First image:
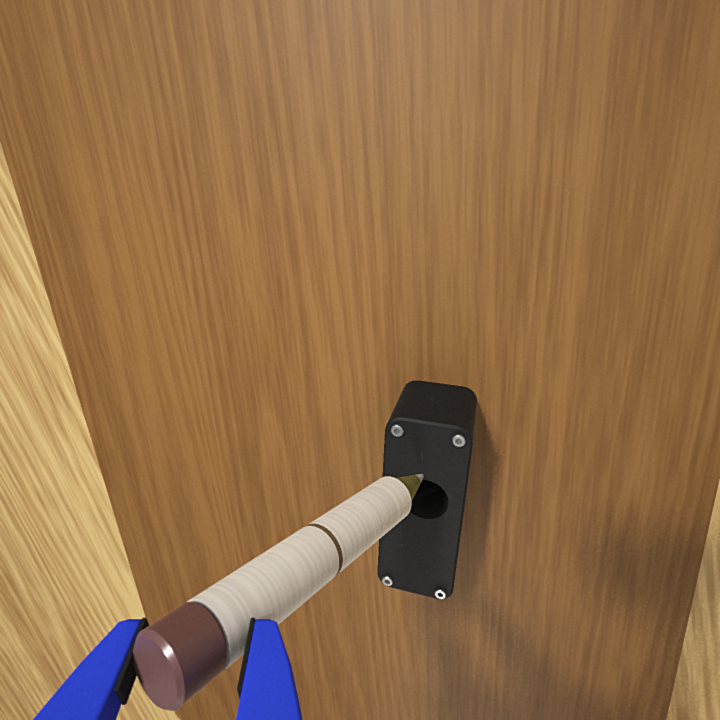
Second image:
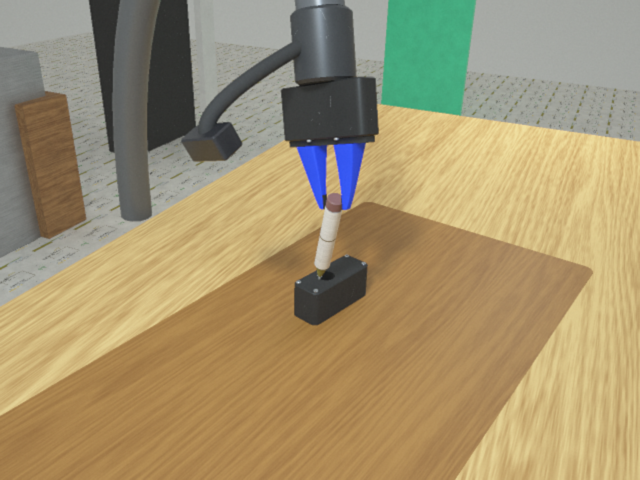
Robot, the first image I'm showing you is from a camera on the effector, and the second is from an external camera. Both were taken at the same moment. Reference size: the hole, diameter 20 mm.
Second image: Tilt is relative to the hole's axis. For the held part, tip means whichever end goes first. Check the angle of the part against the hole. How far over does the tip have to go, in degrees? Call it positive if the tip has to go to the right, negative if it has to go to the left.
+7°
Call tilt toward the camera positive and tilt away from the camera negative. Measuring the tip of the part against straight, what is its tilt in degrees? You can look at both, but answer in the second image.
-20°
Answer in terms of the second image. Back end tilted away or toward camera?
toward
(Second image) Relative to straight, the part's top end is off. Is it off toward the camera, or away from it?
toward
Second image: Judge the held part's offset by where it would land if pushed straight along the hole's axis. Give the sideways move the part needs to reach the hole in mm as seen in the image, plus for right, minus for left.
+7.4 mm
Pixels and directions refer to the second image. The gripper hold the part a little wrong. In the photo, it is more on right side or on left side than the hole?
Left side
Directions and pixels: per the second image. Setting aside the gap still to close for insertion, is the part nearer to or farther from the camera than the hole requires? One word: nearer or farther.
nearer
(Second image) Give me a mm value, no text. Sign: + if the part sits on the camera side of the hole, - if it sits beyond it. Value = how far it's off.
11.6
